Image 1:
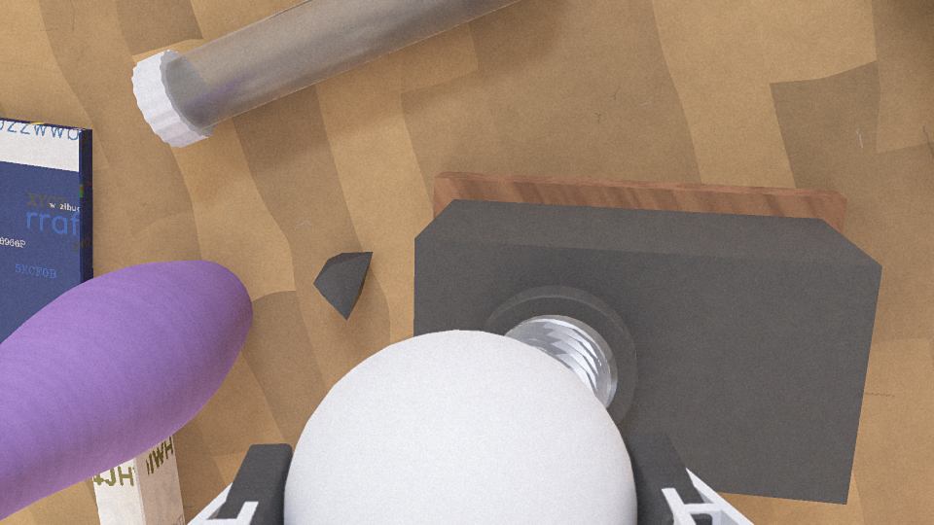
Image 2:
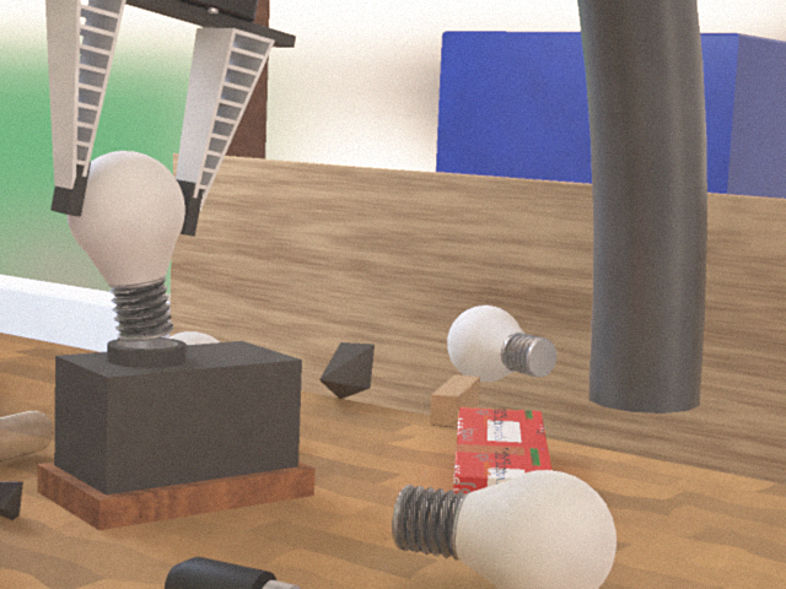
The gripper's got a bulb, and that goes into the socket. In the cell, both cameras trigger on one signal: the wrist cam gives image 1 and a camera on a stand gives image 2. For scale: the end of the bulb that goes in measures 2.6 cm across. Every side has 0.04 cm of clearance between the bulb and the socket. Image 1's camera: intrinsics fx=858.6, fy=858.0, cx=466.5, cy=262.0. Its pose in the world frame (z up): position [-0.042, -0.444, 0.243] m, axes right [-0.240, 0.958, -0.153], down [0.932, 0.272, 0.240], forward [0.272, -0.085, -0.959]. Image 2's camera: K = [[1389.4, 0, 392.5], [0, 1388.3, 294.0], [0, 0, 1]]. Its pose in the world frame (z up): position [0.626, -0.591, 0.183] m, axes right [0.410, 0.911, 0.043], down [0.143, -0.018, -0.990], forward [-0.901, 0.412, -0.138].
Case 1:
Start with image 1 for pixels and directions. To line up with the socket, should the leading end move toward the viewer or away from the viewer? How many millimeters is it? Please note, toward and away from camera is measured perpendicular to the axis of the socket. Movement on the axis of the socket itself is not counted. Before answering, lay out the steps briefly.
Image 1: leading end at [552, 374], socket at [553, 375]
Image 2: leading end at [145, 334], socket at [147, 343]
Let g be the gap along the axis, d the offset away from image 1's camera, and s the offset to the right in image 1
s ≈ -0.3 mm
In image 1 it looks 0.0 mm out along the axis: 0.37 g + 0.93 d = 0.0
In image 2 it looks 4.1 mm out along the axis: 0.98 g - 0.16 d + 0.07 s = 4.1
Solving: g = 3.9 mm, d = -1.6 mm
Answer: 1.6 mm away
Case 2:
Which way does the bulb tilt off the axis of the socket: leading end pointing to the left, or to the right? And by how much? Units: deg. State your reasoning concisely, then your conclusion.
Leading end at [552, 374]
50 mm back along its center line: [475, 483]
If it were straight, that would be at [532, 495]
The difference has a component of 58.7 px to the left
At about 6.57 px/mm, that's 58.7 / 6.57 = 8.9 mm
Its rear end leans asin(8.9 / 50) = 10° that way, so its leading end points to the right
Answer: 10° right
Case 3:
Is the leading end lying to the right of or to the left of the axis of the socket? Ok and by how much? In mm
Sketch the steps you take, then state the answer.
Leading end at [552, 374], socket at [553, 375]
Gap along the axis ≈ 3.9 mm
Pushed straight in, it lands at [553, 368]
Its miss has a component of 1.2 px to the left
Scale that way ≈ 4.75 px/mm
Offset = 1.2 / 4.75 = 0.3 mm
Answer: 0.3 mm left
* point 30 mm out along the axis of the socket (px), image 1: [543, 436]
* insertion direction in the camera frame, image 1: [0.15, -0.24, 0.96]
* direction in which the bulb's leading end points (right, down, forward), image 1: [0.33, -0.21, 0.92]
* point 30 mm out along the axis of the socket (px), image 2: [148, 276]
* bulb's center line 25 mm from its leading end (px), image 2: [137, 280]
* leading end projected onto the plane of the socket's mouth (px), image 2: [145, 342]
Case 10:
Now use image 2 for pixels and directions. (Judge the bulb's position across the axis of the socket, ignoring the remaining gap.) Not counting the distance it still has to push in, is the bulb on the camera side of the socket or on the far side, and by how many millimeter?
On the far side, 1.3 mm.
